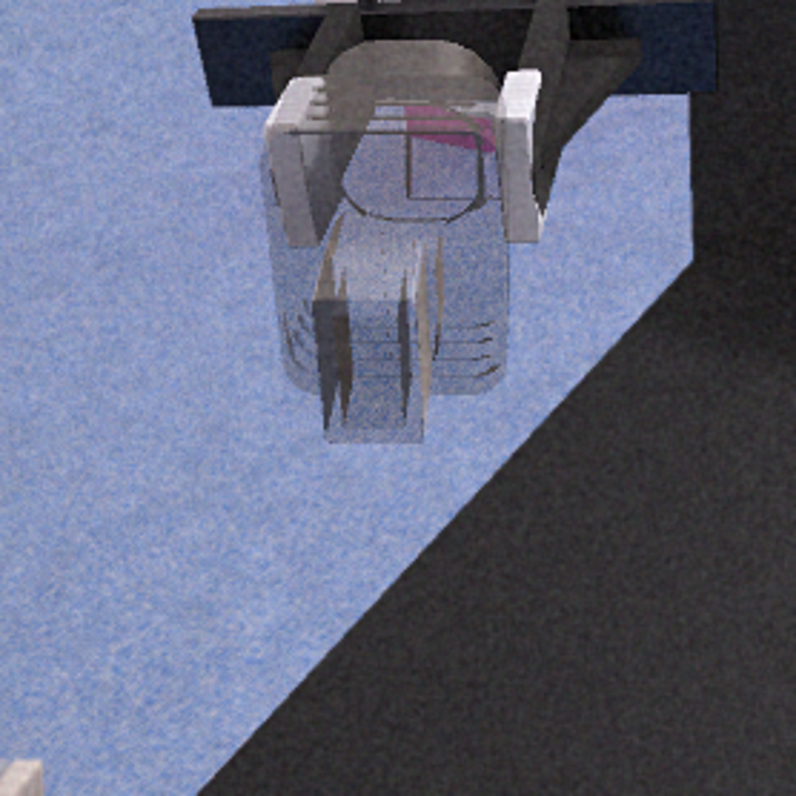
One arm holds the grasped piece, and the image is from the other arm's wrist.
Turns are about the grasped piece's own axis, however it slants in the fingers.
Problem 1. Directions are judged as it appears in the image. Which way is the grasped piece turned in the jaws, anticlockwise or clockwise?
clockwise
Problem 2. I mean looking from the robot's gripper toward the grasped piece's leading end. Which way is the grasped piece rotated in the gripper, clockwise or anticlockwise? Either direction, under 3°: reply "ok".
anticlockwise
